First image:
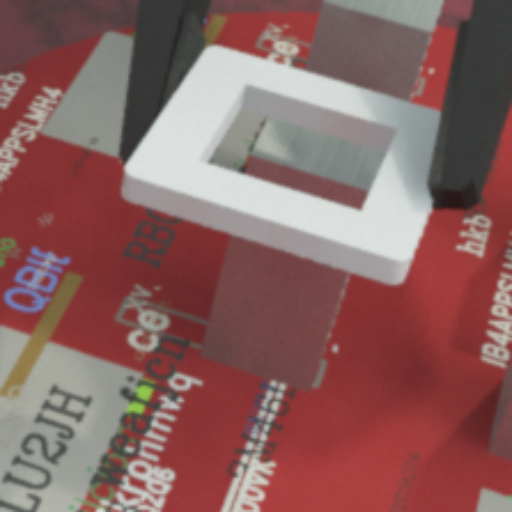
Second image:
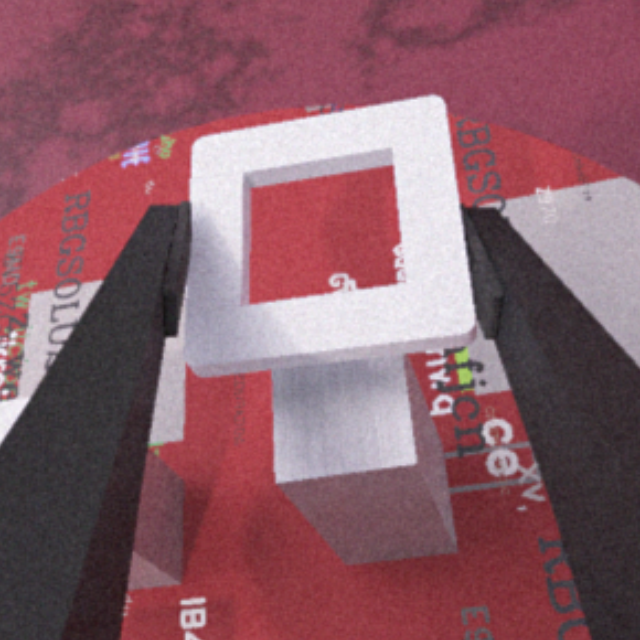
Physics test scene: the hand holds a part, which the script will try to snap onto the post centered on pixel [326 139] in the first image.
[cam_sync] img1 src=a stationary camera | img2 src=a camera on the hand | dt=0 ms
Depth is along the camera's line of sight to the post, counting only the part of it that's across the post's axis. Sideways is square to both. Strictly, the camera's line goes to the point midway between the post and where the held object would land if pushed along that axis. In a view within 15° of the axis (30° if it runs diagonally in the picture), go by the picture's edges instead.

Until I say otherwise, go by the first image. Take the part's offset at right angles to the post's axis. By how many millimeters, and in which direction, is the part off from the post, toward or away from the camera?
23 mm toward the camera

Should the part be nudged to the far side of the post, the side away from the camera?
Yes

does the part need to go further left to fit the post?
no

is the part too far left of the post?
yes

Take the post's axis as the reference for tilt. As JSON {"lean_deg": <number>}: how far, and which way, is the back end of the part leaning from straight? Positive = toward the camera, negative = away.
{"lean_deg": -3}

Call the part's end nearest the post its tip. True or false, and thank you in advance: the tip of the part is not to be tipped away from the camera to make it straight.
False

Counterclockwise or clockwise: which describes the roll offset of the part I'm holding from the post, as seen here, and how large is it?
Clockwise, 2°.

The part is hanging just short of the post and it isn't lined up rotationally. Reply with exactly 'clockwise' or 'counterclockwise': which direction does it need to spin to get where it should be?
counterclockwise

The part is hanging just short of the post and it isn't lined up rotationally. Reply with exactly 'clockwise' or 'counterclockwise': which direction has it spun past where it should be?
clockwise
